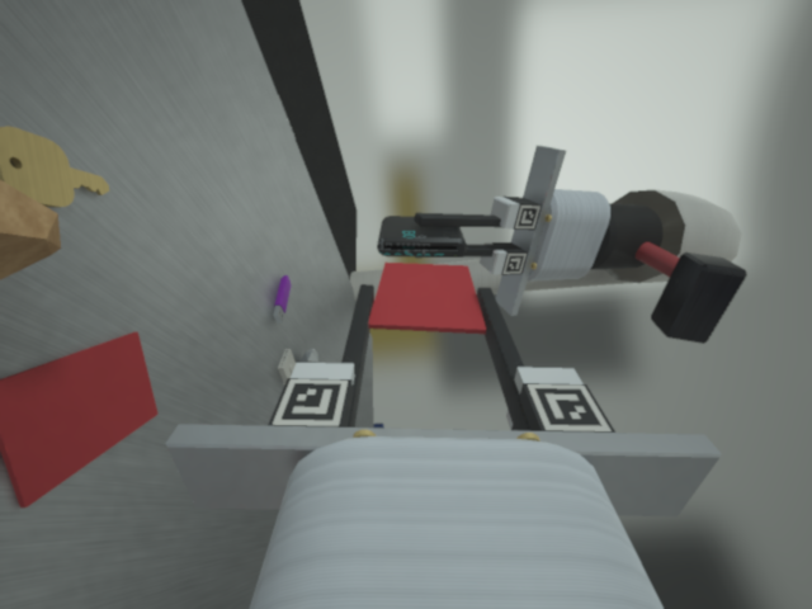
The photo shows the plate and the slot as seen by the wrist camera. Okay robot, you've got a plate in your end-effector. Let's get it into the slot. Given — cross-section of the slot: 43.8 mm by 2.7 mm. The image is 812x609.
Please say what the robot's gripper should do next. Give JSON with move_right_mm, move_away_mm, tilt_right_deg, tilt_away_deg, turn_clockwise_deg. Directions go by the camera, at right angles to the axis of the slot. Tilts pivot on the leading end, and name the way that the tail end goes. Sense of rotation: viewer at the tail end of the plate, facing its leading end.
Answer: {"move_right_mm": -2.1, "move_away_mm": 0.4, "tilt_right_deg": 2, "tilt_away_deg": 3, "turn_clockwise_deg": -1}
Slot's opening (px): (420, 248)
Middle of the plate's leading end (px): (426, 265)
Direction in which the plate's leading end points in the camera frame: [0.05, -0.46, 0.88]
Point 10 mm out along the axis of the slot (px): (421, 254)
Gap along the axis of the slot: 26.7 mm
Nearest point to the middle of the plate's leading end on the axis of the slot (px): (422, 266)
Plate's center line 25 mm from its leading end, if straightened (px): (428, 288)
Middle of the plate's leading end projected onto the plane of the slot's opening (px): (424, 246)
